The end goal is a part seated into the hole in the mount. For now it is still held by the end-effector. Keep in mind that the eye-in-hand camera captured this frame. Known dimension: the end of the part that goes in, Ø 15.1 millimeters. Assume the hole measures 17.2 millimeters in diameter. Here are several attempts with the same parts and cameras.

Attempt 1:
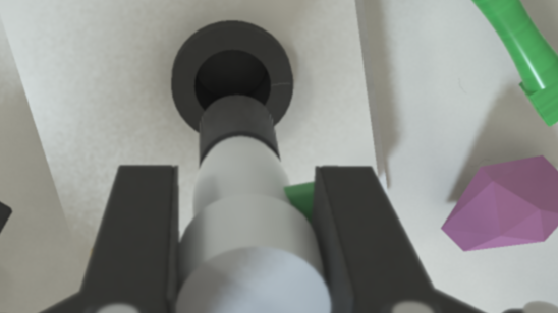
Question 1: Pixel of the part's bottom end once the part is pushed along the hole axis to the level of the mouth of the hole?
(232, 86)

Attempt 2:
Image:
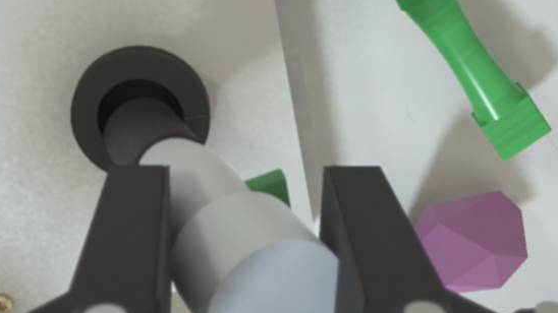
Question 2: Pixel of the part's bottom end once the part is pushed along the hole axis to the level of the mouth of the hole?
(141, 127)

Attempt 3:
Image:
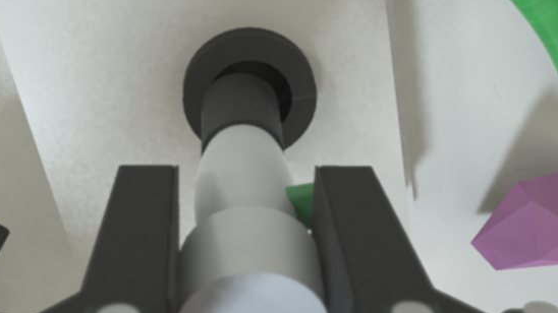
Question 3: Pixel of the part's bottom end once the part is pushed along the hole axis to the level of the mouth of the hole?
(239, 94)

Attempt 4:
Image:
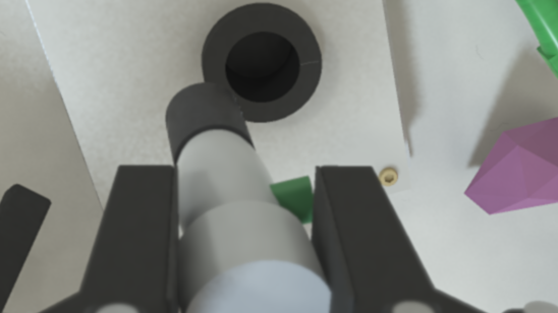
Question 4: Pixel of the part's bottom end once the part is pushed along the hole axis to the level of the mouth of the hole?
(196, 63)

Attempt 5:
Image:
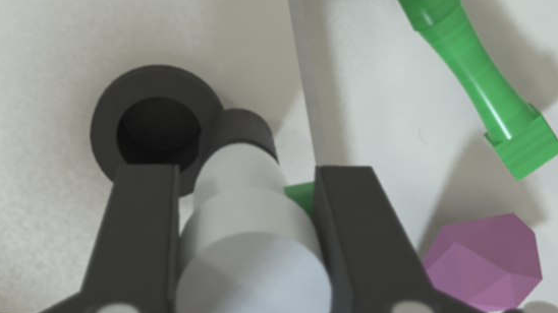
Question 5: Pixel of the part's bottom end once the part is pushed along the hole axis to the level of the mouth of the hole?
(236, 142)

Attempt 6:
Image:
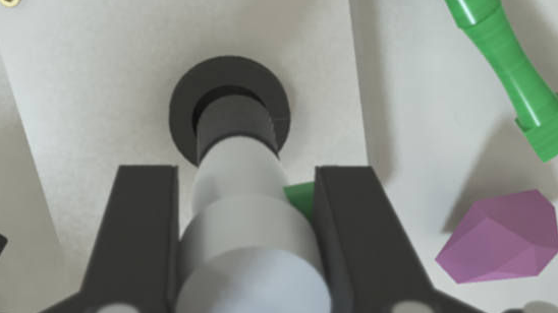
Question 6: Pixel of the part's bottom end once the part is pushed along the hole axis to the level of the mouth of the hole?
(231, 91)

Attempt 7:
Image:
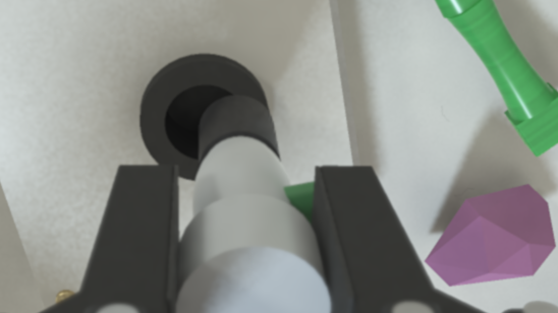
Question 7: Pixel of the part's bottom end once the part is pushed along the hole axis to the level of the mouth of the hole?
(233, 110)

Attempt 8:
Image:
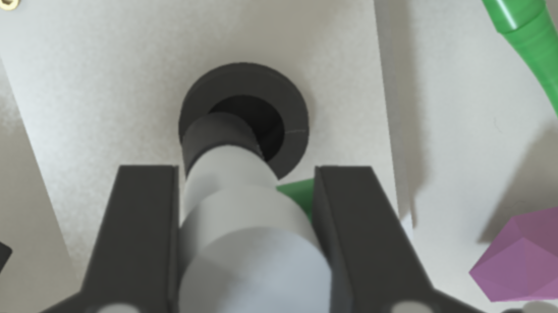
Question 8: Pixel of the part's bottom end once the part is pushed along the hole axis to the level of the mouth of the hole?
(220, 130)
